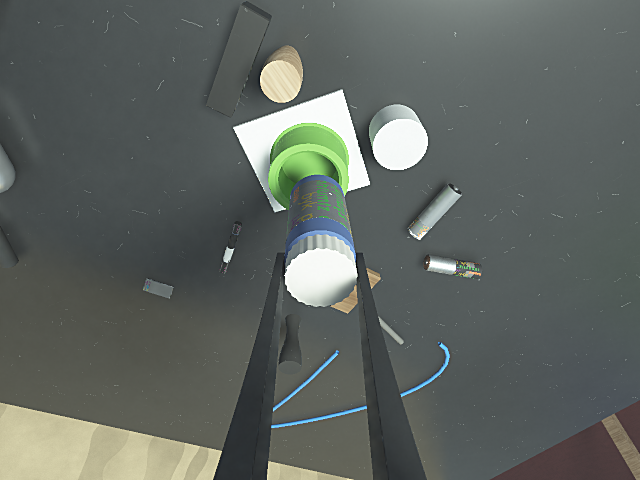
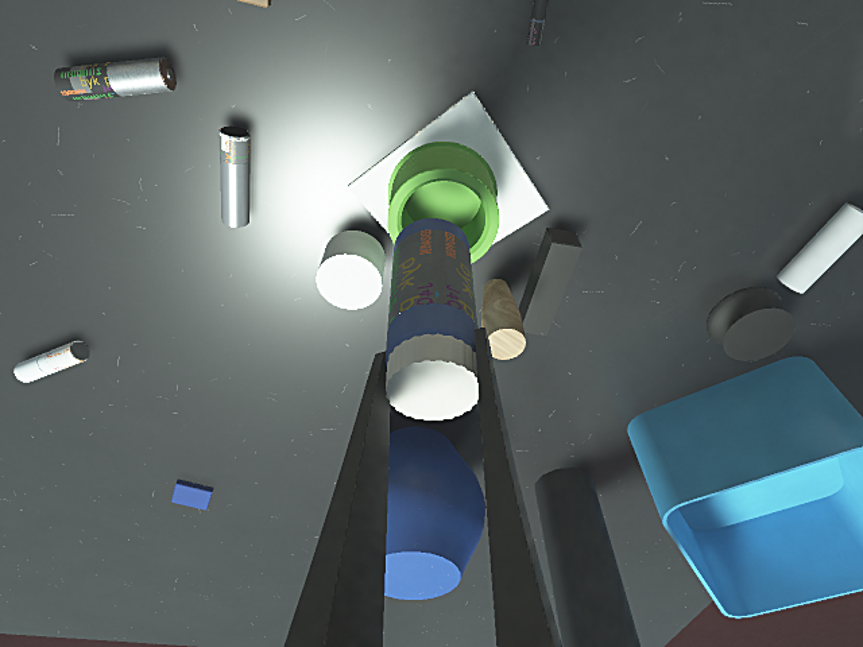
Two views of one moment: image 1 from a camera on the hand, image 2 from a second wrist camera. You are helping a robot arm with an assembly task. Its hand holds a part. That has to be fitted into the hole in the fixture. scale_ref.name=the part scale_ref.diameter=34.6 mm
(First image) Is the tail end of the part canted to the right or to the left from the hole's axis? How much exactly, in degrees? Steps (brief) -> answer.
Leading end at (317, 198)
50 mm back along its center line: (319, 239)
If it were straight, that would be at (316, 248)
The difference has a component of 2.2 px to the right
At about 1.89 px/mm, that's 2.2 / 1.89 = 1.2 mm
Its tail end leans asin(1.2 / 50) = 1° that way, so its leading end points to the left
=> 1° right
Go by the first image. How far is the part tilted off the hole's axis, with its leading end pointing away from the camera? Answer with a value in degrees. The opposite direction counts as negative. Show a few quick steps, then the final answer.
If it were straight, the part would be seen about 31° from end-on
It's seen about 25° from end-on
Its tail end leans 31 - 25 = 6° nearer to the camera, so its leading end points further from the camera
=> 6
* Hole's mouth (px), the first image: (308, 182)
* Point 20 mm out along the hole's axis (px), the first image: (307, 197)
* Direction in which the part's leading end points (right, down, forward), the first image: [-0.03, -0.52, 0.85]
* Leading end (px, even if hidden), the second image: (431, 248)
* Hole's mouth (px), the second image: (443, 223)
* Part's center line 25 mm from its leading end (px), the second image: (432, 282)
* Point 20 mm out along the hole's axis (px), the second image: (444, 243)
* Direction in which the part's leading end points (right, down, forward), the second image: [-0.01, -0.69, 0.72]
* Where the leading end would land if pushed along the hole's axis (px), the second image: (431, 226)
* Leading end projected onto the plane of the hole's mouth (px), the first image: (317, 182)
